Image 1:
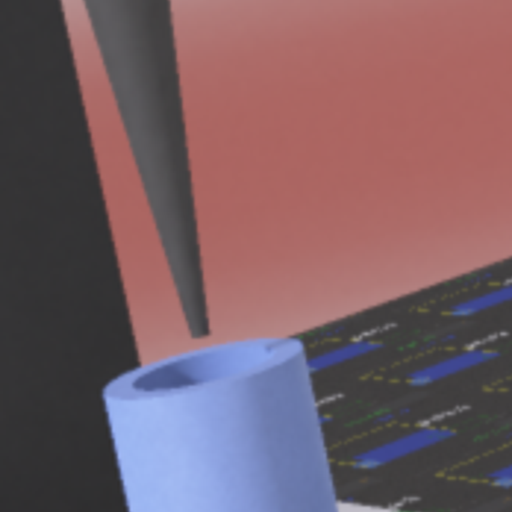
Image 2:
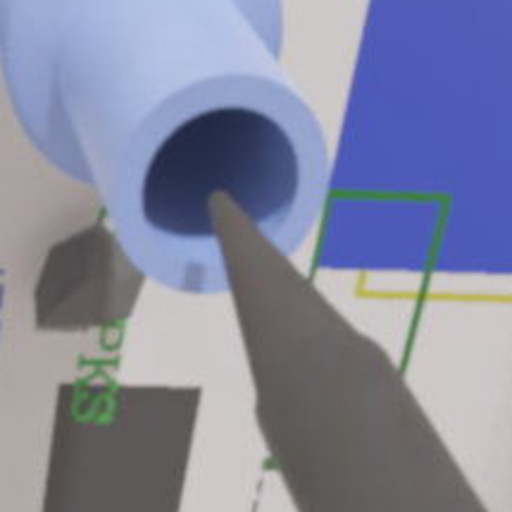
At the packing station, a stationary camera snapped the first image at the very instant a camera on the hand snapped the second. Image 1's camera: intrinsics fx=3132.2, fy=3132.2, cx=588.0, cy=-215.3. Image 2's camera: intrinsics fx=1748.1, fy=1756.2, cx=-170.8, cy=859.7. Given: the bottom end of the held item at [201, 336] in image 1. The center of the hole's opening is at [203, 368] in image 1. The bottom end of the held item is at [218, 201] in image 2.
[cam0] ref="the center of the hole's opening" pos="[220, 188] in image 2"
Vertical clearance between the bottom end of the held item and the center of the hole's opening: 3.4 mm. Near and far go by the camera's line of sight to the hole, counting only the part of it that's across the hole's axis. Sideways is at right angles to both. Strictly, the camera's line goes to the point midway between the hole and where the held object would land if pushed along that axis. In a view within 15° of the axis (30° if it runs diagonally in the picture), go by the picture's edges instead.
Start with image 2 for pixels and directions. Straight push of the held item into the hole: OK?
Yes. It's lined up and straight, so push it straight in.

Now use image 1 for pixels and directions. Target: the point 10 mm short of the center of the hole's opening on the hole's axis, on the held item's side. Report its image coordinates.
[183, 273]

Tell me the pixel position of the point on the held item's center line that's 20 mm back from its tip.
[159, 147]

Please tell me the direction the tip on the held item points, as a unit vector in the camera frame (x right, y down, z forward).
[0.21, 0.98, 0.04]

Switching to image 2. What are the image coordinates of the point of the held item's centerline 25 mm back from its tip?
[276, 308]

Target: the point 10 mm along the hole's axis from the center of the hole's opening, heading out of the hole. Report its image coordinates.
[241, 226]

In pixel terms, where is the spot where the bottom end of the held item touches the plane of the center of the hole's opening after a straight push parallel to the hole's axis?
[211, 188]

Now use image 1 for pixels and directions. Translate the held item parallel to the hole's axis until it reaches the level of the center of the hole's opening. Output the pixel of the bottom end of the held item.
[208, 368]

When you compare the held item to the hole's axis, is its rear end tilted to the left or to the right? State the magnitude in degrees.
0°
